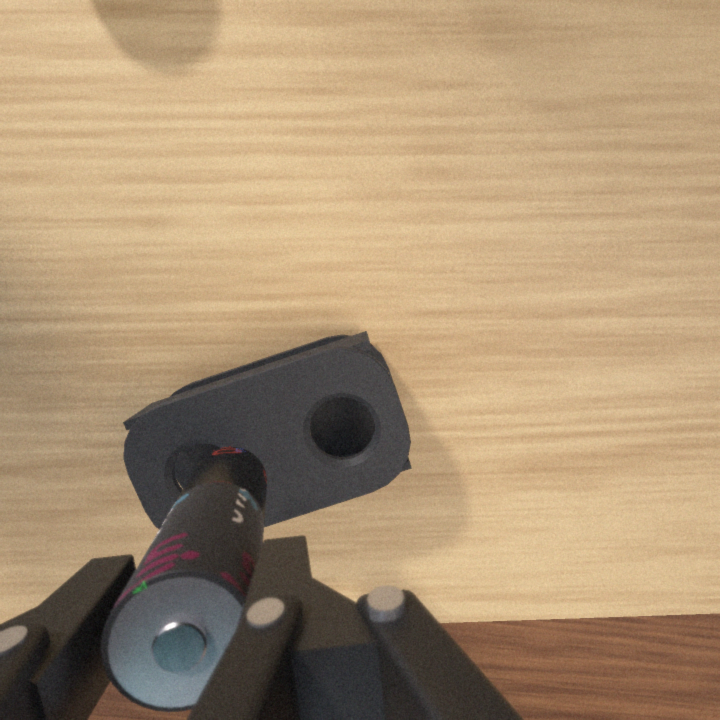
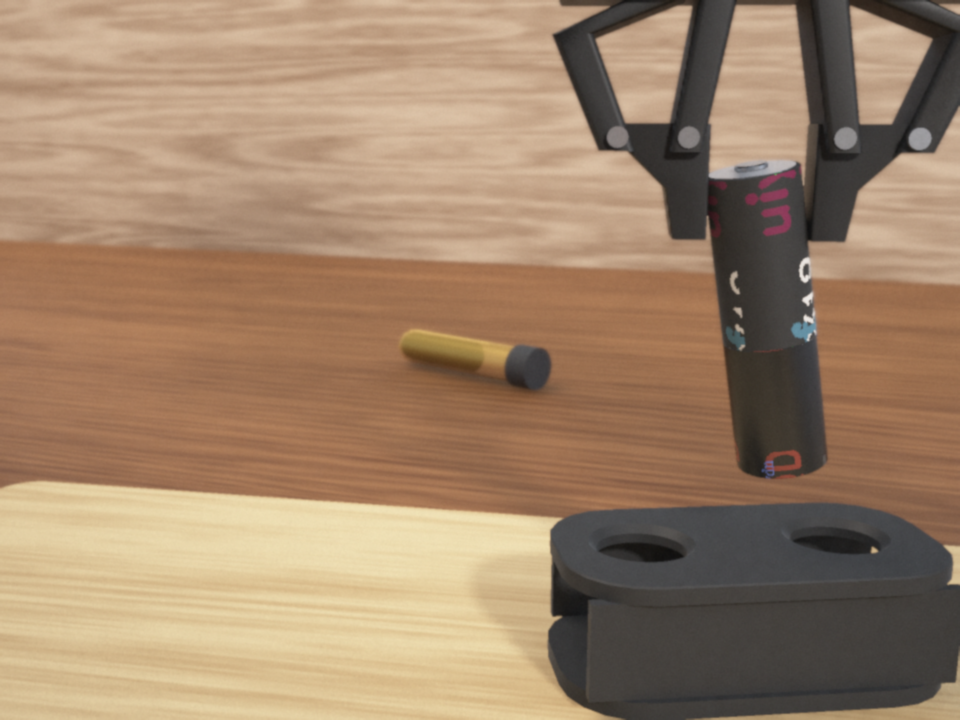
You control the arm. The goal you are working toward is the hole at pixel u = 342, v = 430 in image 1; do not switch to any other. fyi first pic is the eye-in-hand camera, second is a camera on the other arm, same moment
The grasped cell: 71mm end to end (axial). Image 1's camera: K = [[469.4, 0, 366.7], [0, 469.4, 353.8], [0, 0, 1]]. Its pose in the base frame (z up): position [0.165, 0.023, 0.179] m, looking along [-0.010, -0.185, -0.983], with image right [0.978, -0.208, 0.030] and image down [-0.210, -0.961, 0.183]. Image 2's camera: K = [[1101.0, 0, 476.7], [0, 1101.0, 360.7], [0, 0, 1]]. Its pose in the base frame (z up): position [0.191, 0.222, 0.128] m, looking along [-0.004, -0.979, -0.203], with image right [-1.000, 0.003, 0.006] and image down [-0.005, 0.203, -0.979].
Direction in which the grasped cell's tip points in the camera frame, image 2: [0.17, 0.94, 0.28]
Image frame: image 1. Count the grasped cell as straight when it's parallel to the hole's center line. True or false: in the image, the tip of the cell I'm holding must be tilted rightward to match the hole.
True
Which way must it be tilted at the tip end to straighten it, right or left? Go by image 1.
right
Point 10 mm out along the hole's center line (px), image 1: (341, 442)
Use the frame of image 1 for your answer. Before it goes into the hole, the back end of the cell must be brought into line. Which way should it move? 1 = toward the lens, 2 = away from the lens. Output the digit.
2
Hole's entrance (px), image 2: (641, 541)
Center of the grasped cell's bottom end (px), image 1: (229, 482)
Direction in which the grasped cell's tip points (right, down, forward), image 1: [-0.19, -0.06, 0.98]
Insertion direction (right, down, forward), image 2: [-0.01, 0.98, 0.20]
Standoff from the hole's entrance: 19.9 mm
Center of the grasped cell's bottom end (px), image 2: (781, 461)
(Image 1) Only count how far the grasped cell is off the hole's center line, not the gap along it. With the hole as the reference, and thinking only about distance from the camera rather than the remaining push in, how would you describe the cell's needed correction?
Closer to the camera
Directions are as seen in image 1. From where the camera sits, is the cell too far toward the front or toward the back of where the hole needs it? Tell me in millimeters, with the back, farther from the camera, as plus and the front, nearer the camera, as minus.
+18.1 mm
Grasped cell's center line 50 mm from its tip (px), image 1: (202, 570)
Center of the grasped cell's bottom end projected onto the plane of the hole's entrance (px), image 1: (245, 455)
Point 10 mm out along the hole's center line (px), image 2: (643, 502)
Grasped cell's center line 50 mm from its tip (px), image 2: (760, 257)
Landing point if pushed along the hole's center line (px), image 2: (776, 540)
